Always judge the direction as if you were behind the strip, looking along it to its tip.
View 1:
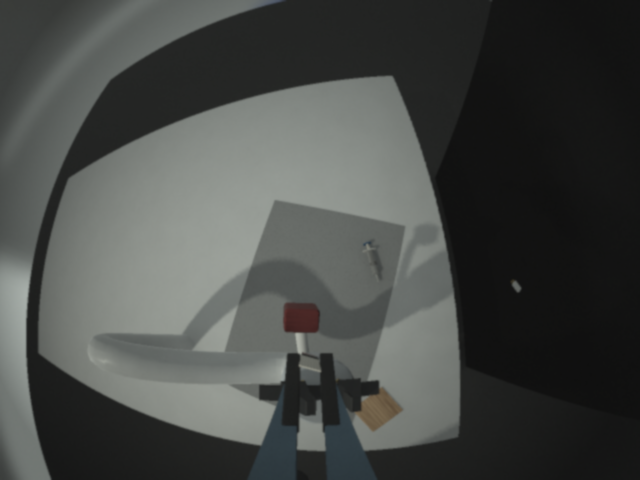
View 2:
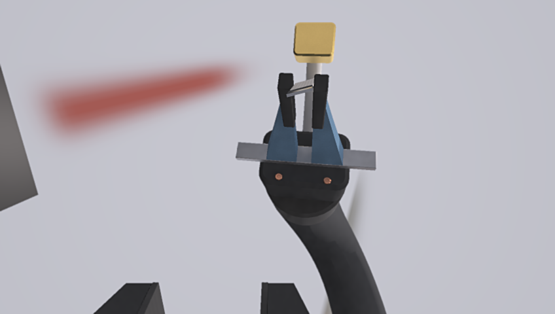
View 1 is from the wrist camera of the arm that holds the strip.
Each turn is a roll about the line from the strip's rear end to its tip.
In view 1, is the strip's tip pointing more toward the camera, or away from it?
Away
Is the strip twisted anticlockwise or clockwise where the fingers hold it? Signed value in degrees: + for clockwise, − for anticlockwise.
17
